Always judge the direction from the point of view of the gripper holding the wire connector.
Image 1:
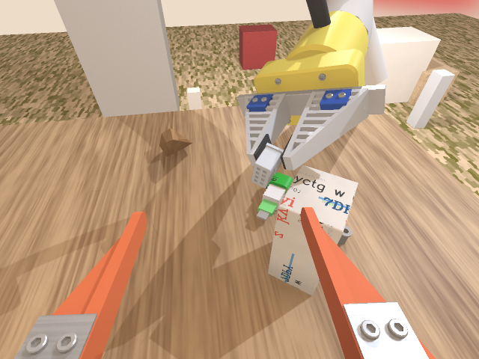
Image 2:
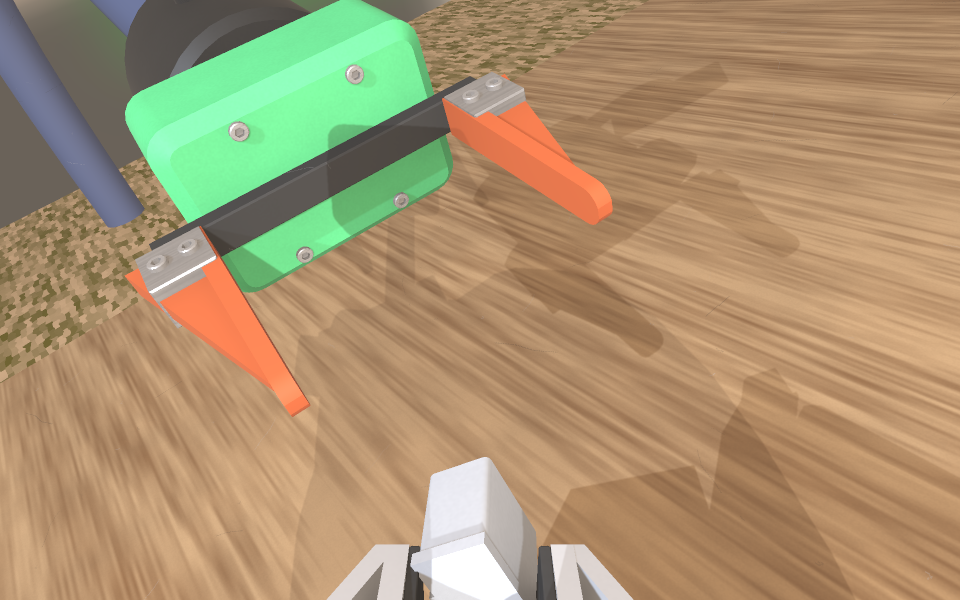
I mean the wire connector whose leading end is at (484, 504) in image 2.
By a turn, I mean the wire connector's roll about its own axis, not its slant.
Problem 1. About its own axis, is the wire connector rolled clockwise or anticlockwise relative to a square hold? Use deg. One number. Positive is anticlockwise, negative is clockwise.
26

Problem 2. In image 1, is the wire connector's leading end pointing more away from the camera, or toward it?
Toward

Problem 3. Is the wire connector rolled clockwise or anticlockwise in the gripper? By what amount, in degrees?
Anticlockwise, 26°
